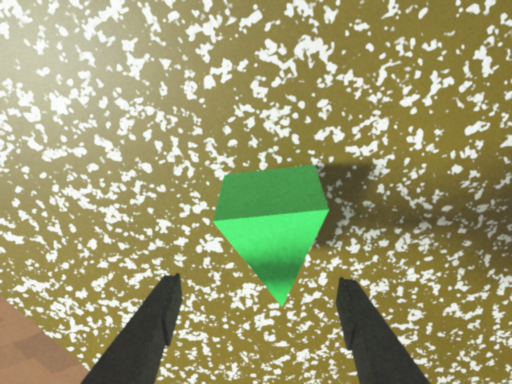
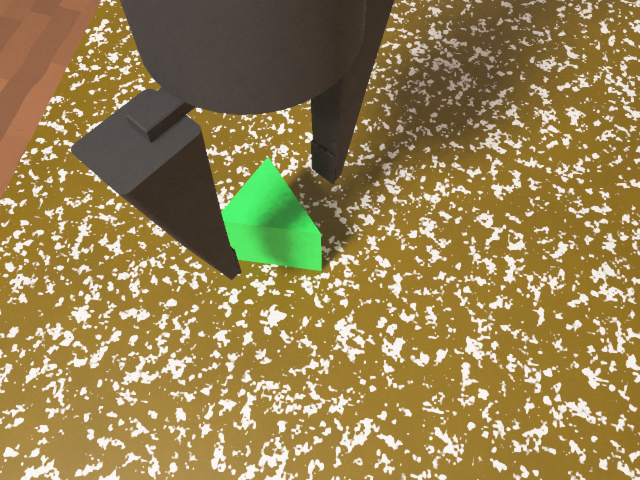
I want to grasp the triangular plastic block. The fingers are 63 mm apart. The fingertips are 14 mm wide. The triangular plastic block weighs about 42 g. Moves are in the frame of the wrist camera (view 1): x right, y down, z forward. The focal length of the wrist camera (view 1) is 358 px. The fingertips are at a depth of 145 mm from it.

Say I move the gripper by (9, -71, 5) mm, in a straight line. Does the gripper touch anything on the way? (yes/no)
no

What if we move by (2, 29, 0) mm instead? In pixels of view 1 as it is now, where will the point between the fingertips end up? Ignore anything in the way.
(264, 358)

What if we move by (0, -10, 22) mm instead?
(258, 253)

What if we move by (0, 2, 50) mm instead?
(258, 266)
